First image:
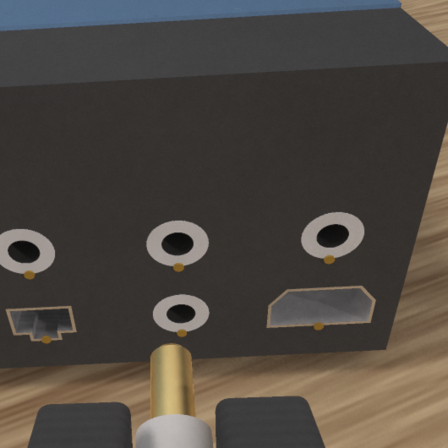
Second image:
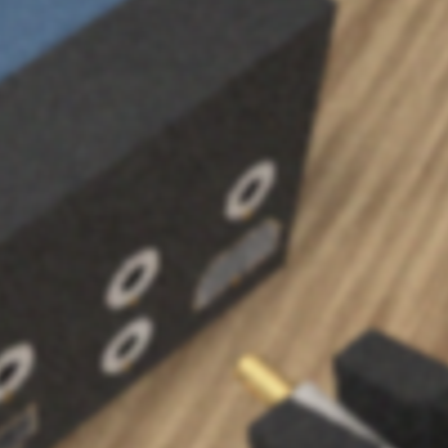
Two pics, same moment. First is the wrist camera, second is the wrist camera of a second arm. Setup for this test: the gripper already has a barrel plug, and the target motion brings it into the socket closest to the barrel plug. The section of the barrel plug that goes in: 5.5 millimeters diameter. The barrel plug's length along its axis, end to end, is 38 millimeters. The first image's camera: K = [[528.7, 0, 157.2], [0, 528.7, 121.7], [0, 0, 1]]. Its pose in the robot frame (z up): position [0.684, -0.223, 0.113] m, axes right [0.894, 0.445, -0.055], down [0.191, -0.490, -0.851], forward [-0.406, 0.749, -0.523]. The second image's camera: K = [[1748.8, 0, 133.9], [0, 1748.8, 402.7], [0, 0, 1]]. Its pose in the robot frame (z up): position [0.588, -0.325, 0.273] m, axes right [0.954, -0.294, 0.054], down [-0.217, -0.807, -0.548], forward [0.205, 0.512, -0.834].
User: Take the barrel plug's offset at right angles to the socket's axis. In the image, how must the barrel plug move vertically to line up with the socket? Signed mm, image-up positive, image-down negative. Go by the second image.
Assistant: -1.1 mm

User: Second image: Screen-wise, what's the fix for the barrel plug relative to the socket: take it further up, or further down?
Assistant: Take it further down on the screen.

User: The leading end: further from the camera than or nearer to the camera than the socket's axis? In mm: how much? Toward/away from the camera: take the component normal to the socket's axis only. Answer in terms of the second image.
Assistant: Nearer, 5.9 mm

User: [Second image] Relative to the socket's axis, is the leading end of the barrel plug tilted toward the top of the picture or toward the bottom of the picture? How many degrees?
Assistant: 0°

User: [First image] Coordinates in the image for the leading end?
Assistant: (170,352)

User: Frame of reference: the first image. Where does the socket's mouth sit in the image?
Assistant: (177,244)

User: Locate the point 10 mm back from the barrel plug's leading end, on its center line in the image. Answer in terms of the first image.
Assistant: (173,426)

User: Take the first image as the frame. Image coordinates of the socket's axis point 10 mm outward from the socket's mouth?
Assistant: (180,287)

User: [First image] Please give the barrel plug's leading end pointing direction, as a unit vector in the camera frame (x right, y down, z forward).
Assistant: [-0.01, -0.53, 0.85]

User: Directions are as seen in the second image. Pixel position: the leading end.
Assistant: (241,361)

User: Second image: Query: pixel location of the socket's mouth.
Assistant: (132,278)

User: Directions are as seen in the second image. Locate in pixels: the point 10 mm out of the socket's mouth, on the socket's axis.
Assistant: (175,315)

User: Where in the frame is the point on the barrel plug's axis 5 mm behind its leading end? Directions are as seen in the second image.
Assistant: (264,381)

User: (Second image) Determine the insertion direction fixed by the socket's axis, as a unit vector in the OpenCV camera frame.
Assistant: [-0.70, -0.62, 0.36]

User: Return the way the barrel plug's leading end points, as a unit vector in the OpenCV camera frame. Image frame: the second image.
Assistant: [-0.70, -0.62, 0.36]

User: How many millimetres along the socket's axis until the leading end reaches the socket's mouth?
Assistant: 26.1 mm

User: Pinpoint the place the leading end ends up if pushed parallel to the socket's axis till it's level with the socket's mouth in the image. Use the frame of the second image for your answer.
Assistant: (126,264)

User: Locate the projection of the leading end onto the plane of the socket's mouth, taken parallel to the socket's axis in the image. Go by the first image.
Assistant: (165,221)

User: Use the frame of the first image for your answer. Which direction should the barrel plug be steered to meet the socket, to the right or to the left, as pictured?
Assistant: It should be steered to the right.

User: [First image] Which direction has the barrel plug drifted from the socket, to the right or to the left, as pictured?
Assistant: It has drifted to the left.
